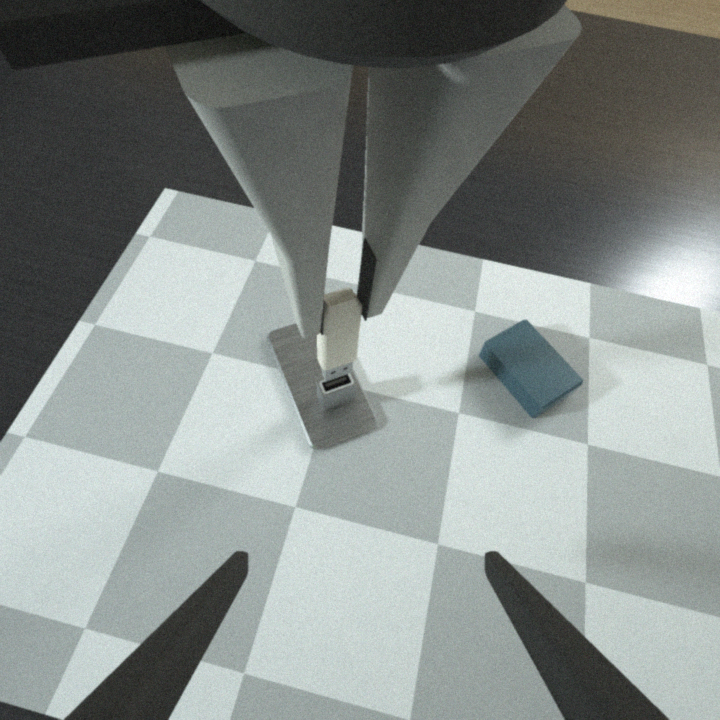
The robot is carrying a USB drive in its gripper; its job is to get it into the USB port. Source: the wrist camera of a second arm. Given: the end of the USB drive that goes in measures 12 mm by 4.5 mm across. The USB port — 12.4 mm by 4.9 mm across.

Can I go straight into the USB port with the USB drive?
Yes. It's lined up and straight, so push it straight in.

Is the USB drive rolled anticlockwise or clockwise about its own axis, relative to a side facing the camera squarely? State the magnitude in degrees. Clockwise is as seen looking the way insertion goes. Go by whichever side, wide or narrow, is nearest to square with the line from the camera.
Anticlockwise, 23.5°

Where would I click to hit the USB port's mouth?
(336, 382)

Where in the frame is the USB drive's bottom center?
(337, 372)

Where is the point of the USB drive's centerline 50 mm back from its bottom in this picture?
(339, 299)

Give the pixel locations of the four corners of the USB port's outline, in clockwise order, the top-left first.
(321, 382), (347, 373), (352, 382), (325, 392)

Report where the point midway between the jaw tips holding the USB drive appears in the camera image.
(339, 318)

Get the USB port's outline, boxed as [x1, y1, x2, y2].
[321, 373, 352, 392]

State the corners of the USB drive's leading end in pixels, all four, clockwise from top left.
(321, 372), (348, 363), (352, 372), (325, 381)

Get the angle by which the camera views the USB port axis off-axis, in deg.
27.5°

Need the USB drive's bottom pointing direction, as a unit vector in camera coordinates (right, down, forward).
[-0.07, 0.49, 0.87]

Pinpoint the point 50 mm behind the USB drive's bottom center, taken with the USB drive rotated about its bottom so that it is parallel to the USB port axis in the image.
(339, 299)

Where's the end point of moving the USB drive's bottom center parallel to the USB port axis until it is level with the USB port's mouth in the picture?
(336, 382)

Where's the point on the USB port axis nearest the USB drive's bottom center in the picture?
(336, 372)
